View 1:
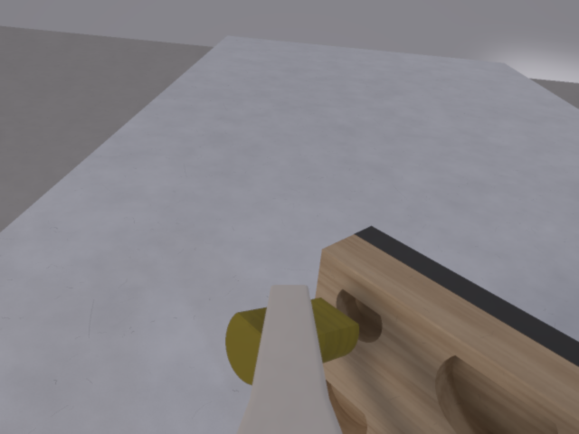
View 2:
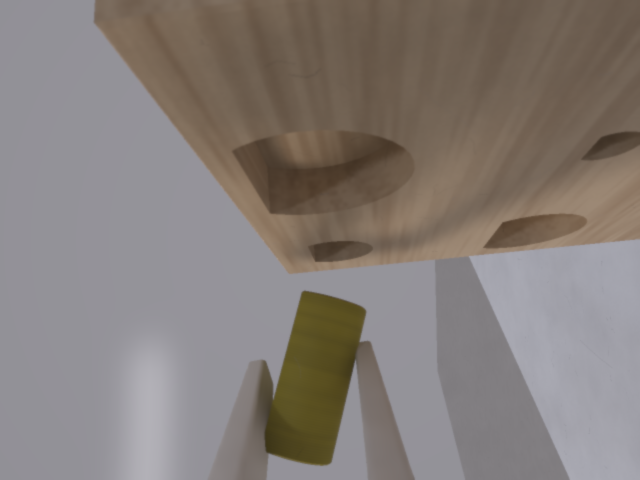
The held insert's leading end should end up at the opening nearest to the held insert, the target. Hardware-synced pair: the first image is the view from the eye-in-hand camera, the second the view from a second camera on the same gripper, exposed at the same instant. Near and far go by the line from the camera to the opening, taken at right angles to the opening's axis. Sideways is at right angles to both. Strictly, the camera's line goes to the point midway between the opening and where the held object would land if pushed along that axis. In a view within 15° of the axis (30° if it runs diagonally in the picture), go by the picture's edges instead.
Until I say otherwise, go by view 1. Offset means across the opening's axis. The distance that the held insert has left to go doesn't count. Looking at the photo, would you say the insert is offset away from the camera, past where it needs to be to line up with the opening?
No
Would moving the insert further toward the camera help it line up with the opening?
No
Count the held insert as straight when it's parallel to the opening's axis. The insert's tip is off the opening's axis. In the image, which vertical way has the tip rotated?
Down
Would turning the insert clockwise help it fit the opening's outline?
Yes.
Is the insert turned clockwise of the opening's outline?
No.
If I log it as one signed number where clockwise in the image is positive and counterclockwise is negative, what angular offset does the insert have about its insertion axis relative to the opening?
-1.7°
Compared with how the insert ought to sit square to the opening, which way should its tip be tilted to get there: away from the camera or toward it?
Toward it
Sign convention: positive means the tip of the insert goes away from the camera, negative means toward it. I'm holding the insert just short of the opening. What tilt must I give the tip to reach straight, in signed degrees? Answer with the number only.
-15.8
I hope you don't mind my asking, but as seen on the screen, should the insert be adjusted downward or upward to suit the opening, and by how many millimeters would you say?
Downward, 1 mm
